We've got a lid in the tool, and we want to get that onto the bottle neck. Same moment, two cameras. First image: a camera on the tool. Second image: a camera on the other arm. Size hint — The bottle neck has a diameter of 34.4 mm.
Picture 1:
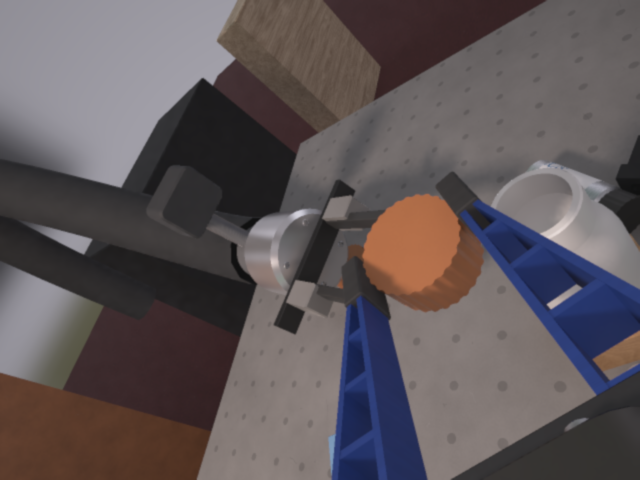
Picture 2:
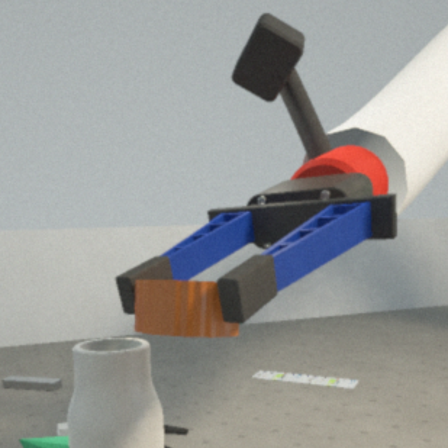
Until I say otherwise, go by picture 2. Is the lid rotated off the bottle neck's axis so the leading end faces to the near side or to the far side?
Near side
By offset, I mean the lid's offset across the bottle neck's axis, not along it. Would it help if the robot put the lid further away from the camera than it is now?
Yes
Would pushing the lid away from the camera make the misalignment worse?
No
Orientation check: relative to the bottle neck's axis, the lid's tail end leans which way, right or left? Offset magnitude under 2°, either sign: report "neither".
Right
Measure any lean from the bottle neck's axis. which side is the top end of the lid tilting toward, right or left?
right
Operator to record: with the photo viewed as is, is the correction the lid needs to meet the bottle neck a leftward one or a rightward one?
Leftward
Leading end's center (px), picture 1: (433, 262)
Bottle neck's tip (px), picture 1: (531, 204)
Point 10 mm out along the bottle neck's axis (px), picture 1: (520, 190)
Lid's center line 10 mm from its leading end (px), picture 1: (420, 253)
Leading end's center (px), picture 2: (186, 332)
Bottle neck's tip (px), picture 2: (111, 344)
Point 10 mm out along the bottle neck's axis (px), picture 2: (110, 322)
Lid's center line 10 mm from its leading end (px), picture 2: (187, 307)
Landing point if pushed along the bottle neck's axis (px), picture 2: (186, 355)
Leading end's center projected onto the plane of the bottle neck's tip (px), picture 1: (445, 272)
